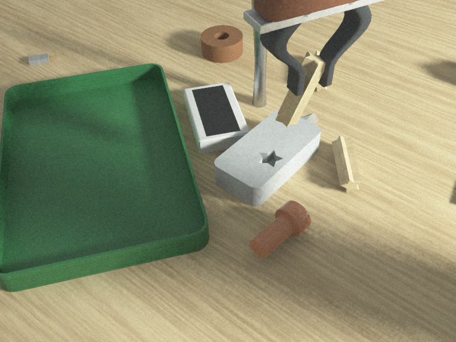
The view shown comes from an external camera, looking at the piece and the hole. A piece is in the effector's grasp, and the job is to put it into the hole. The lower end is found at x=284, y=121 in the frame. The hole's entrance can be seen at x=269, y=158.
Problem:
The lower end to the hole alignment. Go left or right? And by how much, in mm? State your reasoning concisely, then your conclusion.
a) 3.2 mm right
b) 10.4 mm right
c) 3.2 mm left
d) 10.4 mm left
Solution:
Lower end at x=284, y=121, hole at x=269, y=158
Gap along the axis ≈ 46.8 mm
Pushed straight in, it lands at x=281, y=164
Its miss has a component of 12.4 px right
Scale that way ≈ 1.19 px/mm
Offset = 12.4 / 1.19 = 10.4 mm
Answer: d
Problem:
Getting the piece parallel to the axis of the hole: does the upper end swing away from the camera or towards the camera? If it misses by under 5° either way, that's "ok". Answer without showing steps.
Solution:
towards
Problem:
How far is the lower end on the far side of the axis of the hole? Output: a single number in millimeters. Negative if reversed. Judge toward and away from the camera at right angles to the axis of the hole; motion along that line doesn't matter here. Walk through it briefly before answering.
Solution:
Lower end at x=284, y=121, hole at x=269, y=158
Gap along the axis ≈ 46.8 mm
Pushed straight in, it lands at x=281, y=164
Its miss has a component of 5.7 px towards the camera
Scale that way ≈ 0.82 px/mm
Offset = 5.7 / 0.82 = 7.0 mm
Answer: -7.0
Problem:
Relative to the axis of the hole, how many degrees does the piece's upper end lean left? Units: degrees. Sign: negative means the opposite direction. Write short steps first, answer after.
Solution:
Lower end at x=284, y=121
50 mm back along its center line: x=312, y=65
If it were straight, that would be at x=288, y=66
The difference has a component of 23.7 px right
At about 1.42 px/mm, that's 23.7 / 1.42 = 16.7 mm
Its upper end leans asin(16.7 / 50) = 20° that way, so its lower end points left
Answer: -20
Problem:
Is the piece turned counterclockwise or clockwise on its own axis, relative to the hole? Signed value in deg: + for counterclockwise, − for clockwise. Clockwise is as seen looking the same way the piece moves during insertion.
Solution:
-11
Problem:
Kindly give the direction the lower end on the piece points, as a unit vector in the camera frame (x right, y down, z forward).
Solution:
[-0.32, 0.73, 0.60]
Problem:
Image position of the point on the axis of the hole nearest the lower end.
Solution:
x=271, y=114
